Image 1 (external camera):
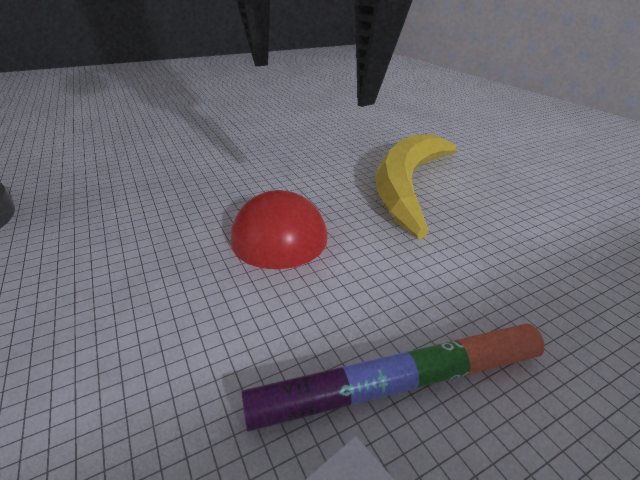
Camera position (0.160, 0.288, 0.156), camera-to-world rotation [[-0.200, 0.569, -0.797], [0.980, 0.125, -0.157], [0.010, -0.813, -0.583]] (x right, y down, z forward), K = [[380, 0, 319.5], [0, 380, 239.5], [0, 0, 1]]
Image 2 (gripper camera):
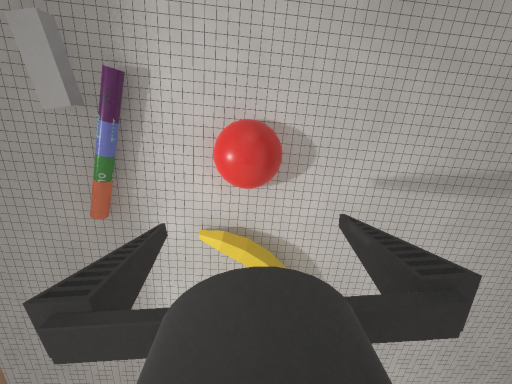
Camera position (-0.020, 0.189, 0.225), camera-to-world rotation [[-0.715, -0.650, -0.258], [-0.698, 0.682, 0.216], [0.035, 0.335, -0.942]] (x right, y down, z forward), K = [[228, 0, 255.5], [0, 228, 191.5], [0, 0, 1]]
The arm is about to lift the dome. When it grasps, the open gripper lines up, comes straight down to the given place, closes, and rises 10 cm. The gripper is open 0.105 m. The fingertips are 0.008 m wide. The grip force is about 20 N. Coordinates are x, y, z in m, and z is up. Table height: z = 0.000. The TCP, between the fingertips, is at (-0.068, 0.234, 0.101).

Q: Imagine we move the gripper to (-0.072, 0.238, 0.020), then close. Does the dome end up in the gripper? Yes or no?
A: No

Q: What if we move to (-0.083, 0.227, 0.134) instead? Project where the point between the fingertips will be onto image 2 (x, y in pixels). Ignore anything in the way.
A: (287, 267)

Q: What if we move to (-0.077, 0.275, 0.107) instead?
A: (218, 280)
